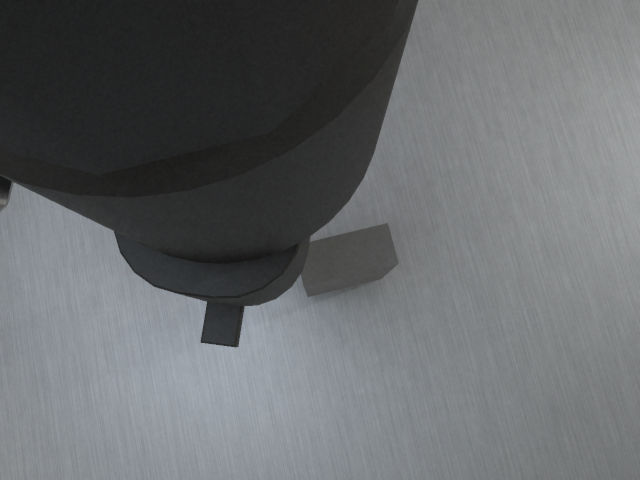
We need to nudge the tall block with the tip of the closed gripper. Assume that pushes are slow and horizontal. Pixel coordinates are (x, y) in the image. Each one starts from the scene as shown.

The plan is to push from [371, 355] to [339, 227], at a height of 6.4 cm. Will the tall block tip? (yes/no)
yes

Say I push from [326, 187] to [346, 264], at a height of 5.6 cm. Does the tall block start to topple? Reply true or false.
true
